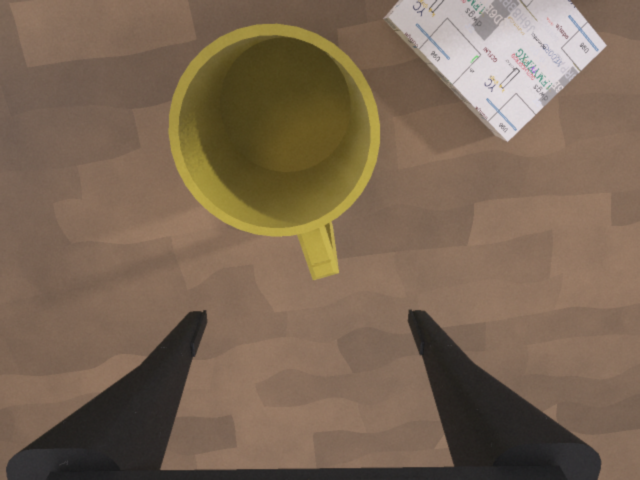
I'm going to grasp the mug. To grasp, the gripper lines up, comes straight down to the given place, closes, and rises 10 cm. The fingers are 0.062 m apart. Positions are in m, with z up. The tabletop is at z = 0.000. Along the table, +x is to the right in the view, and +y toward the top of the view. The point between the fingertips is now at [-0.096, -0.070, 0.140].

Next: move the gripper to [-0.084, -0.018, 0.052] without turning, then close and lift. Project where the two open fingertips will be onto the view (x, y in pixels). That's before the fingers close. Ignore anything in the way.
[263, 105] and [405, 106]

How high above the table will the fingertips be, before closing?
0.052 m

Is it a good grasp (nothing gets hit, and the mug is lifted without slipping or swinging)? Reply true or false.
true
